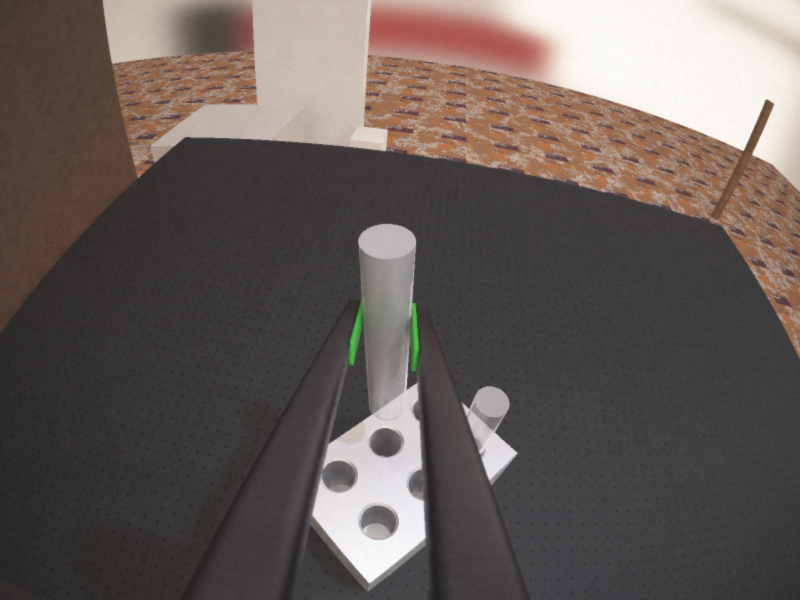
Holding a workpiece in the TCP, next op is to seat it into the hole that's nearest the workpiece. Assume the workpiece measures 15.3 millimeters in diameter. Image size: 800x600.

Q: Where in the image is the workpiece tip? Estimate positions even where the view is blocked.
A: (387, 405)
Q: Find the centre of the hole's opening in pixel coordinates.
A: (385, 441)
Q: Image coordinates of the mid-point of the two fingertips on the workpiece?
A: (387, 310)
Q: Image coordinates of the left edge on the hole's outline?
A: (369, 439)
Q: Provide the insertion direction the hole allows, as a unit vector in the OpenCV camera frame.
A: [-0.09, 0.70, 0.71]
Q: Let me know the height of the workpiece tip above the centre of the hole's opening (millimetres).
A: 42 mm
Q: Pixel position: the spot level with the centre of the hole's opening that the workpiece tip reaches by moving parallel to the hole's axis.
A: (382, 445)
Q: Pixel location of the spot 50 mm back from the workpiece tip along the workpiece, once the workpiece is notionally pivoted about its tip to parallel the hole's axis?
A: (396, 329)
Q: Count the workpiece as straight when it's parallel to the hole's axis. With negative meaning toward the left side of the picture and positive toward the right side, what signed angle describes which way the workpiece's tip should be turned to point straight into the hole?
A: -4°
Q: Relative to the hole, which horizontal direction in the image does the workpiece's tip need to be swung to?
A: Left
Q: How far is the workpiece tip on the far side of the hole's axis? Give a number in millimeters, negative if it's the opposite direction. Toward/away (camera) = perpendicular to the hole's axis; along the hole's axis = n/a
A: -3
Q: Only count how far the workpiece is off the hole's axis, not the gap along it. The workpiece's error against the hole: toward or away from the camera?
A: Toward
